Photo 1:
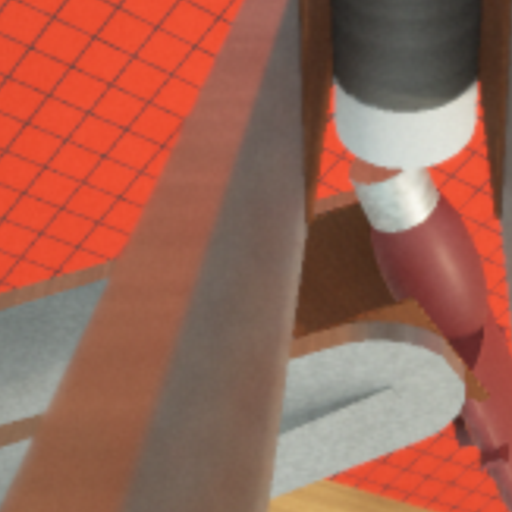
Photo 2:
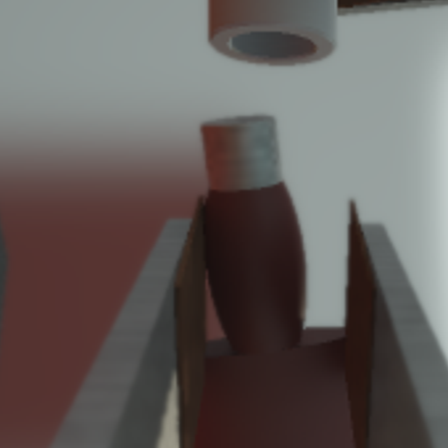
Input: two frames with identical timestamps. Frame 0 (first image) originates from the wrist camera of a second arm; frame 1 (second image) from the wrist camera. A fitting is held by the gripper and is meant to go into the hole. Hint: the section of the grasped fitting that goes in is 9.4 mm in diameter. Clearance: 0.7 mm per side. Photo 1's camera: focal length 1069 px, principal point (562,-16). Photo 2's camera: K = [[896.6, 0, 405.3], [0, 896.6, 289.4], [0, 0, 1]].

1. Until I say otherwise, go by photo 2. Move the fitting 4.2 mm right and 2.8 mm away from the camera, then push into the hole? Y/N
No. Swing the fitting's tail end 8 degrees left and 20 degrees toward the camera, pivoting on its tip. Then make that move, and guide it straight in.
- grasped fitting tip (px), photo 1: (382,160)
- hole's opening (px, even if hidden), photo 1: (405,121)
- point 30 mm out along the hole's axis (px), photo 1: (403,287)
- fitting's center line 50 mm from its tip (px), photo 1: (501,412)
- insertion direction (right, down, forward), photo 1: [0.09, -0.81, -0.57]
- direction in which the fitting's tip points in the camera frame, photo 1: [-0.27, -0.83, -0.48]
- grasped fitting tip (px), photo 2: (238,120)
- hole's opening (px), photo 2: (272,46)
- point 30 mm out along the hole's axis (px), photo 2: (270,280)
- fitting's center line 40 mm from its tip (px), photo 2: (275,414)
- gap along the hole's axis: 10.4 mm
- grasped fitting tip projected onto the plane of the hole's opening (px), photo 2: (239,37)
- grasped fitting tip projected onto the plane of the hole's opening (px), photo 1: (382,98)

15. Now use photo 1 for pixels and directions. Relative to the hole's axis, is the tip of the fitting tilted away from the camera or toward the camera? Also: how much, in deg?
away, 8 degrees

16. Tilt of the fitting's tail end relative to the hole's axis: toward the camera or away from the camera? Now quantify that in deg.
toward, 8 degrees
